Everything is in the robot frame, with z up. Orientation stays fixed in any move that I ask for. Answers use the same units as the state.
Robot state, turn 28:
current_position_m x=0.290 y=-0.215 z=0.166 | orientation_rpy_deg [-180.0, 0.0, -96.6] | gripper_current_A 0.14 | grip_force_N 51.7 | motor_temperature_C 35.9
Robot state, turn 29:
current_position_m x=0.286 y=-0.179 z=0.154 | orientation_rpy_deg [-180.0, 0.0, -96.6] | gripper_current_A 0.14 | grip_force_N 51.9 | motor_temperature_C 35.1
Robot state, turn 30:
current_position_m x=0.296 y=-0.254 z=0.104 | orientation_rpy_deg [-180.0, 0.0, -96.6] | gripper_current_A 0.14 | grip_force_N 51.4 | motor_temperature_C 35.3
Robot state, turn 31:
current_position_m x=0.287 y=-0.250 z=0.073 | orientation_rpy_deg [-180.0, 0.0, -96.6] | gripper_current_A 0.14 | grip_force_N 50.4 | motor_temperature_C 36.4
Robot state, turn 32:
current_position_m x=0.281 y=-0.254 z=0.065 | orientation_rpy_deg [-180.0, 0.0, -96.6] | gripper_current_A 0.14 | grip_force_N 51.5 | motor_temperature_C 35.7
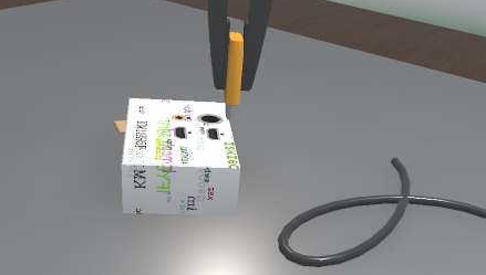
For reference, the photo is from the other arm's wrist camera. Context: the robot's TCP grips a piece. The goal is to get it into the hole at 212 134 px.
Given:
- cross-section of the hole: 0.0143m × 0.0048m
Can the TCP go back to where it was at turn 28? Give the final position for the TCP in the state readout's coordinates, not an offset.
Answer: x=0.290 y=-0.215 z=0.166

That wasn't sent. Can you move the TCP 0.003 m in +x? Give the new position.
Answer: x=0.284 y=-0.254 z=0.065
